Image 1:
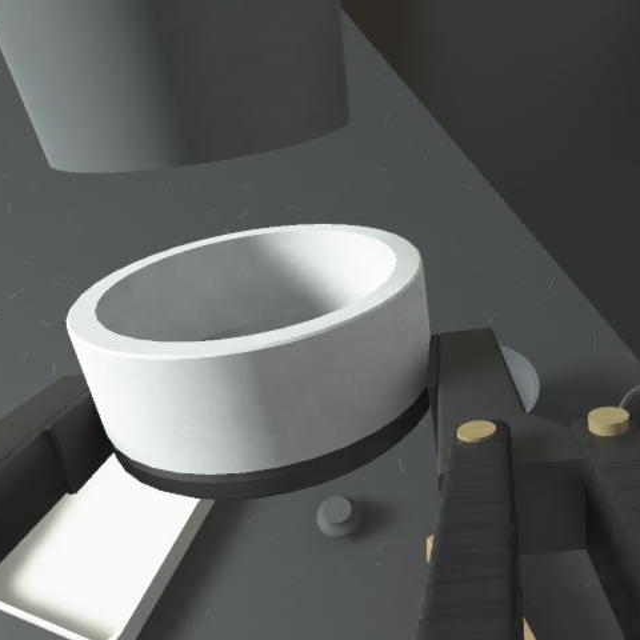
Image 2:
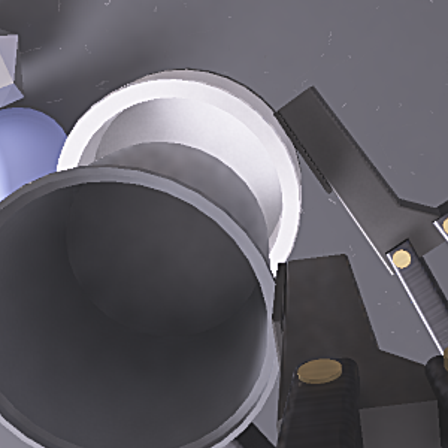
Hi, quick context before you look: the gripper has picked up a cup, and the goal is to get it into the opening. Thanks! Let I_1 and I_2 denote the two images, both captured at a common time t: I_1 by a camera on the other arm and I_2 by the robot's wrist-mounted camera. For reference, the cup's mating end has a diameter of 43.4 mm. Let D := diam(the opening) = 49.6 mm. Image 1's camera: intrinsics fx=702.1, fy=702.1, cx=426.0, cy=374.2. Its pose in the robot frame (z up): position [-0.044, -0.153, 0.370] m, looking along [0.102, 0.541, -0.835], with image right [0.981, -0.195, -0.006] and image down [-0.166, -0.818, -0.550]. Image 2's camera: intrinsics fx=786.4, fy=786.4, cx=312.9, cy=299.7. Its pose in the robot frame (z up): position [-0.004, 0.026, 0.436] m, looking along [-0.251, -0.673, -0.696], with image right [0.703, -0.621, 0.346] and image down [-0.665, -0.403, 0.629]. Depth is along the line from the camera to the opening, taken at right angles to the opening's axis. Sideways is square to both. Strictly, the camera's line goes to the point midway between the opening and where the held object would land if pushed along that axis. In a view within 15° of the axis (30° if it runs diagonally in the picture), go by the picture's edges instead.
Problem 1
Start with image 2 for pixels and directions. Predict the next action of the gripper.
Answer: It's lined up and straight, so push it straight in.
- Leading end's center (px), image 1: [205, 136]
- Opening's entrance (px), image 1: [250, 276]
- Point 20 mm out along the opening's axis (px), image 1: [222, 155]
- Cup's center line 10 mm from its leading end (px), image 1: [188, 64]
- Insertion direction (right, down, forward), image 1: [0.10, 0.87, 0.48]
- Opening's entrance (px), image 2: [178, 204]
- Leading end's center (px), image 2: [166, 245]
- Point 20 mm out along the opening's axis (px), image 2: [164, 227]
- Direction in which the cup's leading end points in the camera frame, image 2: [-0.01, -0.36, 0.93]
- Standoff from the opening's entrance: 23.3 mm
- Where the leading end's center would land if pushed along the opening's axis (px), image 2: [182, 216]
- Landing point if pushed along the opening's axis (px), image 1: [240, 282]
